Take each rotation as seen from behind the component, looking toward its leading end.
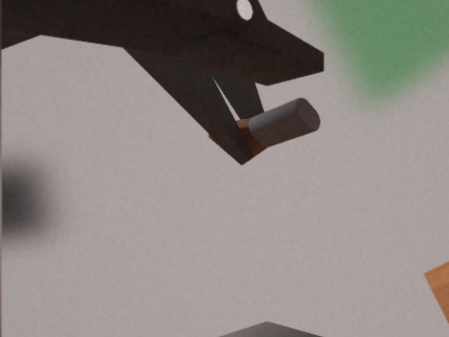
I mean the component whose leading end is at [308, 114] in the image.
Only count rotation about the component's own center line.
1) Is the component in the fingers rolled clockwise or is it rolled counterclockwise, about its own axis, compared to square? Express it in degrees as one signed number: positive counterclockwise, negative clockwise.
-22
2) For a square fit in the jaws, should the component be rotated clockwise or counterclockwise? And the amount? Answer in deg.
Counterclockwise, 22°
